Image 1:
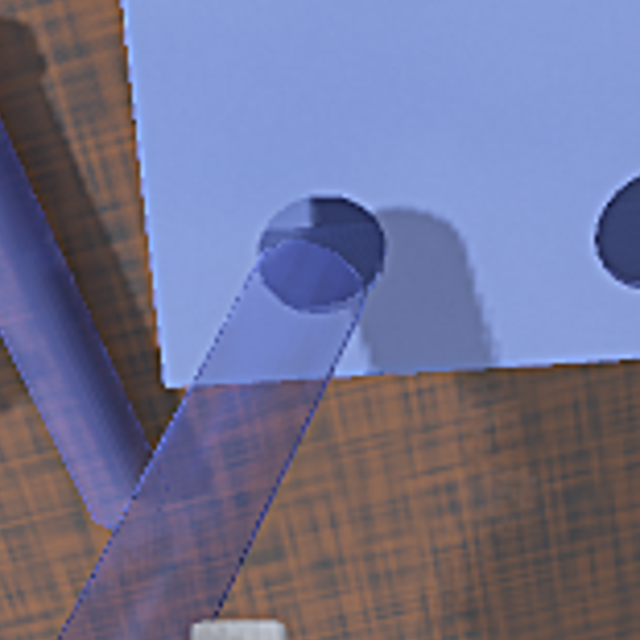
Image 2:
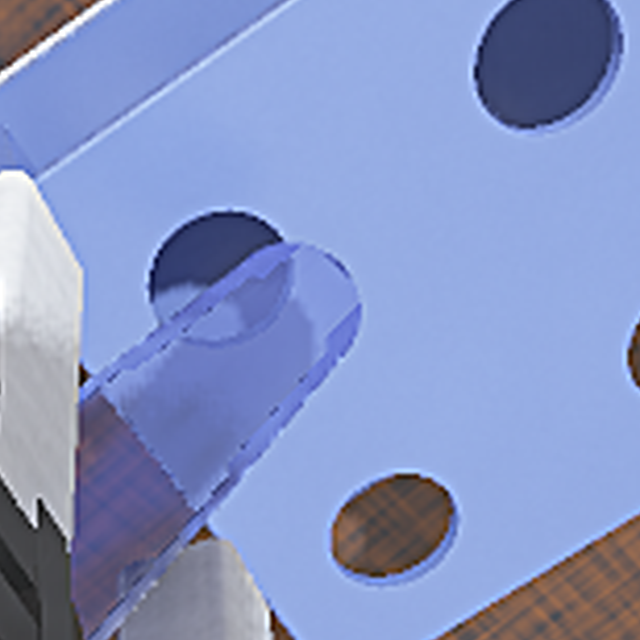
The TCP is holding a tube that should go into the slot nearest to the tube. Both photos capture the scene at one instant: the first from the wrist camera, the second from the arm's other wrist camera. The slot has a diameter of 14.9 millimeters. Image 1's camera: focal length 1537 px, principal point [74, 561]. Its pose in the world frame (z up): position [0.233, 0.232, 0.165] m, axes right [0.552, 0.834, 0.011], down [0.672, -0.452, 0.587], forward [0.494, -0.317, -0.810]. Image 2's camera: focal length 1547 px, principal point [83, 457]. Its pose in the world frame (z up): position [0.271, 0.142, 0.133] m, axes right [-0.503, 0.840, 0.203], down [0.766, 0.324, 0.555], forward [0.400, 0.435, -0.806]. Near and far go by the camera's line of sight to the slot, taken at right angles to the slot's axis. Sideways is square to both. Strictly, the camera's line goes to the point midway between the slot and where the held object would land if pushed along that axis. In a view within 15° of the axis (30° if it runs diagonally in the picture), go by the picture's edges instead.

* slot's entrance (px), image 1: [321, 255]
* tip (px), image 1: [312, 279]
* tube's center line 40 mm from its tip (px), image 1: [160, 583]
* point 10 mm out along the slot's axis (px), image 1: [323, 295]
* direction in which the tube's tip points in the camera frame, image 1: [0.43, -0.80, 0.42]
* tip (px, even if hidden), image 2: [295, 307]
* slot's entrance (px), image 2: [221, 281]
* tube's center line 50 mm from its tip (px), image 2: [94, 501]
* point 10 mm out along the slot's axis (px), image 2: [244, 321]
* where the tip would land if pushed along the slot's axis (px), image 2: [255, 245]
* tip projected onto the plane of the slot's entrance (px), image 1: [310, 217]
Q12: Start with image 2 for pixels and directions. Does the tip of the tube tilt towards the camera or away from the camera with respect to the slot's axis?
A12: away
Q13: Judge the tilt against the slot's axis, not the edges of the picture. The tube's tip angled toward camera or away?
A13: away
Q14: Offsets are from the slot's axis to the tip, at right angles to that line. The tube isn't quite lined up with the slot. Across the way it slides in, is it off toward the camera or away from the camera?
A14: toward
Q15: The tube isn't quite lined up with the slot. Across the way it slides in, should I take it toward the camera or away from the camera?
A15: away
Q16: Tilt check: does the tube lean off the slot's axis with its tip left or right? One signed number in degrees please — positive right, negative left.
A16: 21
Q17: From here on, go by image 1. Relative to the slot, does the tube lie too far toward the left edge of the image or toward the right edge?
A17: It lies too far toward the left edge.
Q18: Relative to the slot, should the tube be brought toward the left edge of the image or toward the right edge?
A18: It should be brought toward the right edge.
